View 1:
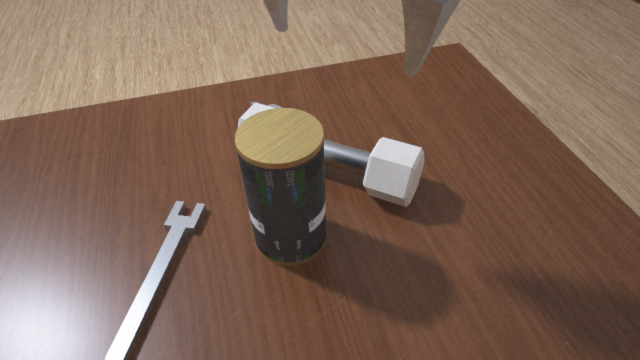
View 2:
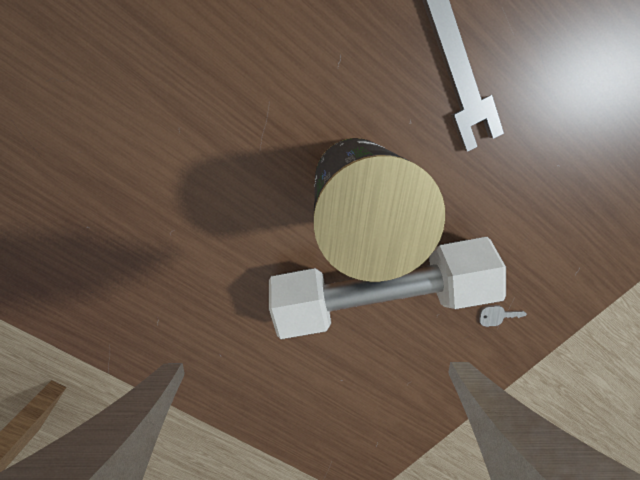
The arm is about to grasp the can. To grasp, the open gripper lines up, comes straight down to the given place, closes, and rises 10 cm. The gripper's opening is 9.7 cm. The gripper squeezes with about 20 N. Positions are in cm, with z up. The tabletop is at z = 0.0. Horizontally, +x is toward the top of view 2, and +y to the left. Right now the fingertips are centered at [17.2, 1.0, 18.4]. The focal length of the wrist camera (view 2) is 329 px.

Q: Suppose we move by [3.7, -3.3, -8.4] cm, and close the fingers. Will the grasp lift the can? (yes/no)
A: yes

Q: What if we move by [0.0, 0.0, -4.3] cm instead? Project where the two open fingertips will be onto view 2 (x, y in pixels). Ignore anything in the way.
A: [216, 304] and [416, 303]

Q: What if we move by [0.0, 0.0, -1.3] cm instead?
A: [195, 344] and [437, 343]
